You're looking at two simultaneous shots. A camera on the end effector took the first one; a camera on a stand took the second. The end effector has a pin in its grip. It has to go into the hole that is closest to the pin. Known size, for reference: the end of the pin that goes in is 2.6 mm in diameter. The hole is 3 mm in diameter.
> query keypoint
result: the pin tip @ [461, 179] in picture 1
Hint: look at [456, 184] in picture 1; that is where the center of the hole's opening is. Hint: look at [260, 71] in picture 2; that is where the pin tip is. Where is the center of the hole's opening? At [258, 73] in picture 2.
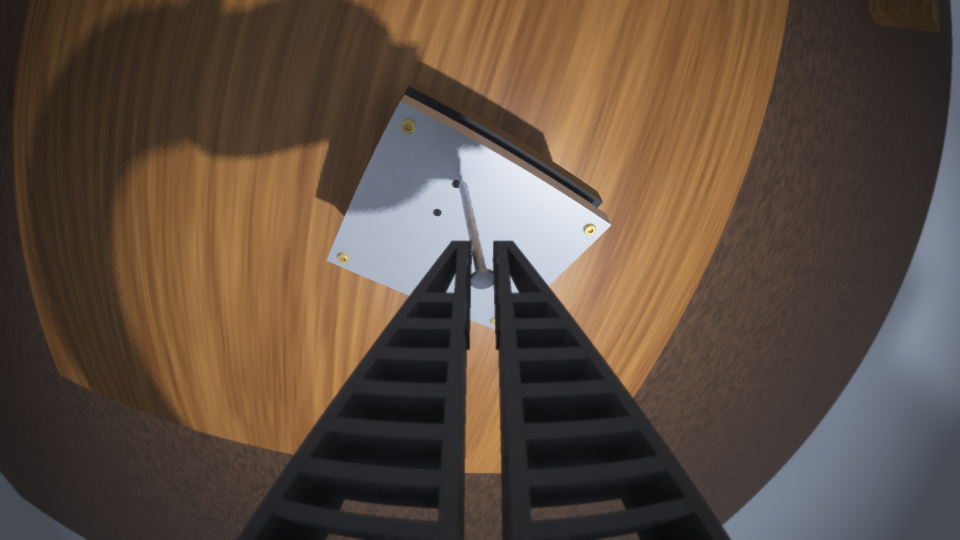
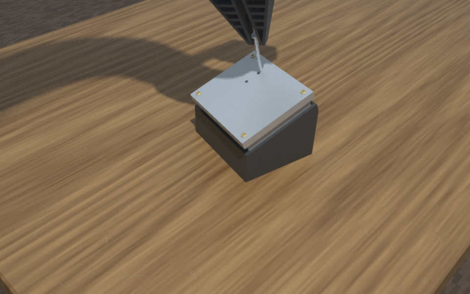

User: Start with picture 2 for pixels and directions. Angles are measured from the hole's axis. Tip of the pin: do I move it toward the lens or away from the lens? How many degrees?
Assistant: Toward the lens, 8°
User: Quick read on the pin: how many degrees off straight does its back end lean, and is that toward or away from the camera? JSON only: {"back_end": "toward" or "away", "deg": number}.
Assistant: {"back_end": "toward", "deg": 8}
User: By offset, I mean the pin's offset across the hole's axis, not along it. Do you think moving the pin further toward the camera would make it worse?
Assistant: No
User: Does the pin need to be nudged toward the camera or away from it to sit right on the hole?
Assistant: Toward it
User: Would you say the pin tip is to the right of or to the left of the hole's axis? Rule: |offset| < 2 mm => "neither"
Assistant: Right
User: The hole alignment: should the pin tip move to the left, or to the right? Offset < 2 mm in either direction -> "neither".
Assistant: Left
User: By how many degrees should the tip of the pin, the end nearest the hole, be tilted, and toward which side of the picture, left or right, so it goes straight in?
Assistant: 5° to the right
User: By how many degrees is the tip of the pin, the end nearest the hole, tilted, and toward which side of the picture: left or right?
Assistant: 5° to the left
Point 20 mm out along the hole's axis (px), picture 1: [452, 222]
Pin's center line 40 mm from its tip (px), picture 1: [482, 275]
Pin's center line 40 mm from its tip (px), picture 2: [255, 36]
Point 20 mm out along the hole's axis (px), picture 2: [252, 54]
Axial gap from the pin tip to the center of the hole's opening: 0 mm
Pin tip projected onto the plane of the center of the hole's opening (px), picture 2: [260, 71]
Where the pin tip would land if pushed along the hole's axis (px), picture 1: [461, 178]
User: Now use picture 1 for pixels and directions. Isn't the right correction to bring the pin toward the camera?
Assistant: No
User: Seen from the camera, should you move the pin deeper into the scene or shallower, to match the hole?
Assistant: Deeper
